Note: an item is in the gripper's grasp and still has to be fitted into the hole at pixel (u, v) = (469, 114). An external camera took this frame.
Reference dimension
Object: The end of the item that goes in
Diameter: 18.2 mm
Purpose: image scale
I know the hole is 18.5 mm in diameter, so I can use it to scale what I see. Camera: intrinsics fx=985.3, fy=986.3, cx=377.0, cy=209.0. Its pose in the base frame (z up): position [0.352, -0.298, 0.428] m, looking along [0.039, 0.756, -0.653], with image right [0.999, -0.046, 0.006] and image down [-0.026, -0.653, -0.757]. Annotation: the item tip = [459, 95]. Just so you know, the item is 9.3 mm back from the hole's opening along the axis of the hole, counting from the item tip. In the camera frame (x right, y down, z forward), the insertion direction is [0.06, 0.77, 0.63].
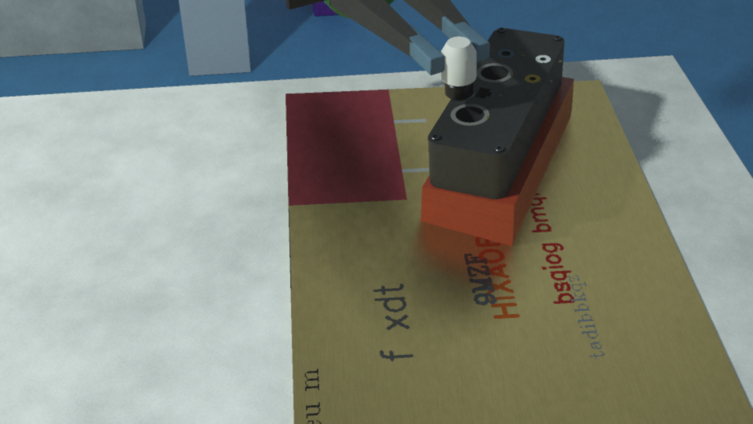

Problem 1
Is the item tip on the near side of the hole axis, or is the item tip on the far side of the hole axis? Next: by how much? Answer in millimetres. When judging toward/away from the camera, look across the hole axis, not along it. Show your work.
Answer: Tip at [459, 95], hole at [469, 114]
Gap along the axis ≈ 9.3 mm
Pushed straight in, it lands at [459, 108]
Its miss has a component of 6.7 px to the far side
Scale that way ≈ 0.87 px/mm
Offset = 6.7 / 0.87 = 7.7 mm
Answer: far side, 7.7 mm

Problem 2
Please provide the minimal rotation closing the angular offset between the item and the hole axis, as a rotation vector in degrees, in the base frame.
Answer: [0, 0, 0]

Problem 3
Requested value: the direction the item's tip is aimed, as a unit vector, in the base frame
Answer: [0.07, -0.03, -1.00]

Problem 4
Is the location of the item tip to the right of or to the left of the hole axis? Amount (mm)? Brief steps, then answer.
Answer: Tip at [459, 95], hole at [469, 114]
Gap along the axis ≈ 9.3 mm
Pushed straight in, it lands at [459, 108]
Its miss has a component of 10.7 px left
Scale that way ≈ 1.57 px/mm
Offset = 10.7 / 1.57 = 6.8 mm
Answer: left, 6.8 mm

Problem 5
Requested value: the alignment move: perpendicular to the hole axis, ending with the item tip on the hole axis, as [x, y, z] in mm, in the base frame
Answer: [5.9, -8.3, 0.7]

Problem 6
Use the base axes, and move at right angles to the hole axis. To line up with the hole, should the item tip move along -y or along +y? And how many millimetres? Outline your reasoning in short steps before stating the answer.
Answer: Move right ≈ 6.8 mm, along [0.99, -0.11, 0.07]
Move to the far side ≈ -7.6 mm, along [0.11, 0.99, -0.02]
y: 6.8 × -0.11 + -7.6 × 0.99 = -8.3 mm
Answer: -y, 8.3 mm
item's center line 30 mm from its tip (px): [458, 54]
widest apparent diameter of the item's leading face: 20 px
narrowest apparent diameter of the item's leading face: 11 px
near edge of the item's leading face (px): [459, 101]
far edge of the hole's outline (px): [469, 106]
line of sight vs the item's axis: 57°
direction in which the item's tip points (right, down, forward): [0.06, 0.77, 0.63]
